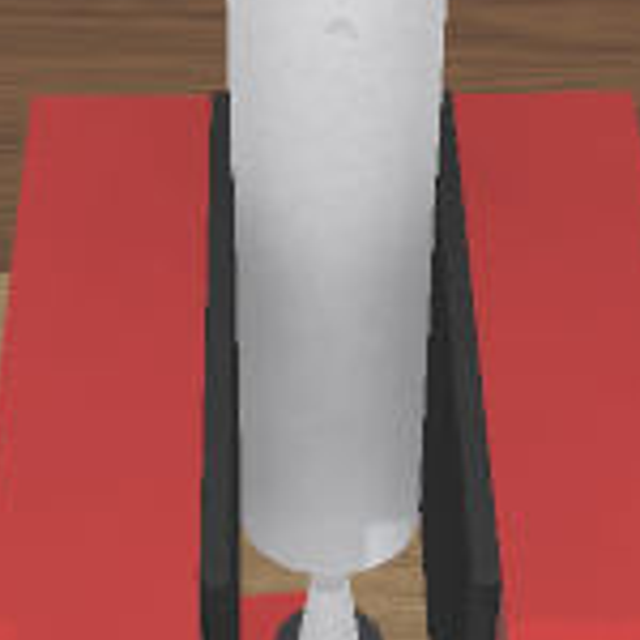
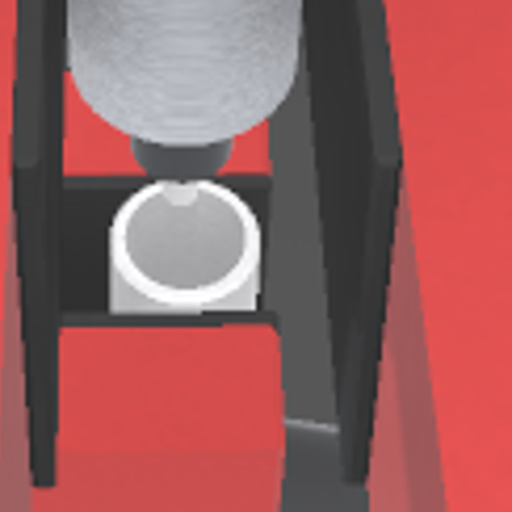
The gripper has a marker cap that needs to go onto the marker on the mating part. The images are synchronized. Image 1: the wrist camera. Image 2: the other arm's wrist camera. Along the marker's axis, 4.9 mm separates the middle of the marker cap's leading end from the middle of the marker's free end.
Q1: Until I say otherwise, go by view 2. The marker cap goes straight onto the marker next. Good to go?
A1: Yes. It's lined up and straight, so guide it straight on.
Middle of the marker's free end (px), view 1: [329, 580]
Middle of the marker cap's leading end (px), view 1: [329, 512]
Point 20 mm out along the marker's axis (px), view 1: [333, 302]
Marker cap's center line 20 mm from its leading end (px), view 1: [333, 218]
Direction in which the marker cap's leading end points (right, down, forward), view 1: [0.00, 0.73, 0.69]
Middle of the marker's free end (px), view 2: [180, 192]
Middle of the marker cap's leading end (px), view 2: [185, 237]
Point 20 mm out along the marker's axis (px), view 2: [177, 359]
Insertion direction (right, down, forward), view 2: [-0.01, -0.64, -0.77]
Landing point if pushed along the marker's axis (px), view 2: [186, 193]
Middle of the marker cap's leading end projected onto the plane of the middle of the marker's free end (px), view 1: [328, 575]
